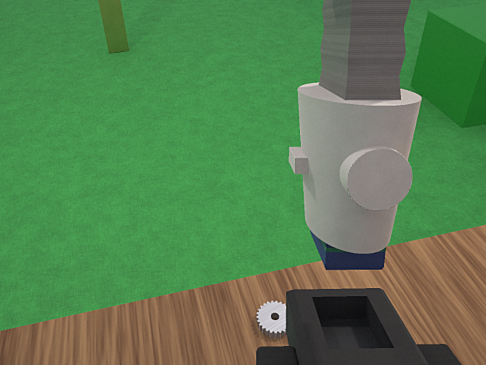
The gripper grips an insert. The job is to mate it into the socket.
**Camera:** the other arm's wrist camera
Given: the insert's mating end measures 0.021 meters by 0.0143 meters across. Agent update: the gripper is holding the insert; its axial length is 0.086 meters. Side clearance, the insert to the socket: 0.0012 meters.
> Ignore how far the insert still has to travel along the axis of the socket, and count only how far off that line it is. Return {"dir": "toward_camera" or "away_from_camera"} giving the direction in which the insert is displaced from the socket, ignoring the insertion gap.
{"dir": "toward_camera"}
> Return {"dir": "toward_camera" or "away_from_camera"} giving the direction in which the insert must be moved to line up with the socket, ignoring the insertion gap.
{"dir": "away_from_camera"}
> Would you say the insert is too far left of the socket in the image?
Yes
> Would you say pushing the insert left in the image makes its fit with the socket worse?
Yes
